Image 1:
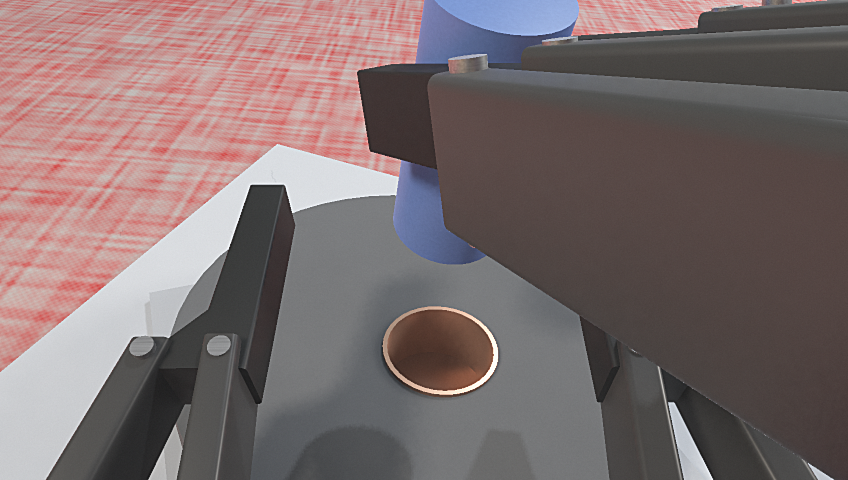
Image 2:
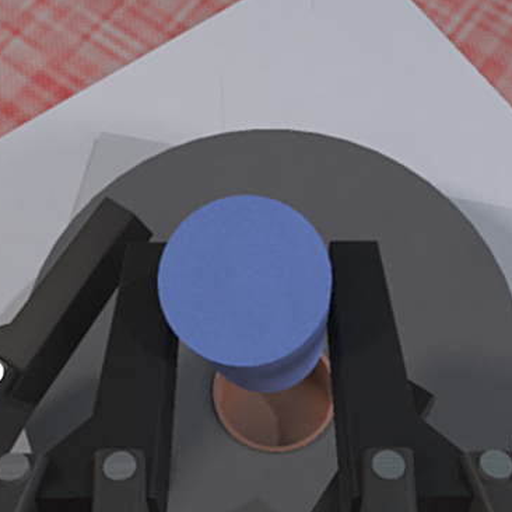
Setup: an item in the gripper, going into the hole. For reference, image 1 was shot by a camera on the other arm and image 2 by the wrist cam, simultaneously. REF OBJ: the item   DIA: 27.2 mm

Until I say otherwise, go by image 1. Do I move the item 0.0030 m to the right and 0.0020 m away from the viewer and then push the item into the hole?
Not yet. Swing the item's upper end 4 degrees to the left and 11 degrees away from the viewer, pivoting on its tip. Then make that move, and slide it straight in.
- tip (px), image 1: [447, 222]
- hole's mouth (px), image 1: [440, 347]
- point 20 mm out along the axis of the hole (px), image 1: [447, 299]
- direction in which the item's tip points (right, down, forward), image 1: [-0.14, 0.65, 0.75]
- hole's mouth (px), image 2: [275, 389]
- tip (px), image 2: [264, 332]
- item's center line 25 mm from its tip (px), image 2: [257, 315]
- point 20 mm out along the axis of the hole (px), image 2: [277, 369]
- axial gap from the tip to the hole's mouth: 0.0480 m
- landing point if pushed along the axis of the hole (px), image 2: [262, 388]
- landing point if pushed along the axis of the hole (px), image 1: [430, 350]

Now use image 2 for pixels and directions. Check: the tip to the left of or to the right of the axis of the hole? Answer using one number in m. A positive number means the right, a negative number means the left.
-0.0036

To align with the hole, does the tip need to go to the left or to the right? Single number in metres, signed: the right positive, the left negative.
0.0036
